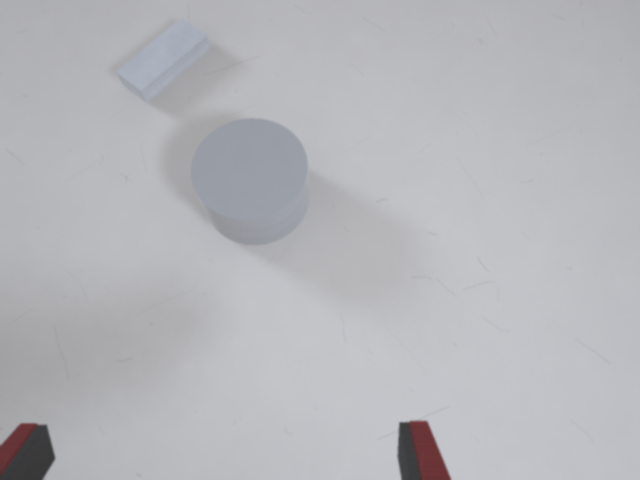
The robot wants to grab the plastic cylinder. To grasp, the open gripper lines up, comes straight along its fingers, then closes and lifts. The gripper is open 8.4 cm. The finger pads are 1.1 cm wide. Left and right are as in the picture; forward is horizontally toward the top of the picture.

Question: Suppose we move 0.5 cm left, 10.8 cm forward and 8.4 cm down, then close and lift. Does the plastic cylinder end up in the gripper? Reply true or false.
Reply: true

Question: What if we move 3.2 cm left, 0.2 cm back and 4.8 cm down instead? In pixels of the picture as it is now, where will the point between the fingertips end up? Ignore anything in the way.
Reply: (153, 452)

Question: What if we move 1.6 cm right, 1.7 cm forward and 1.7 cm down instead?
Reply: (294, 379)
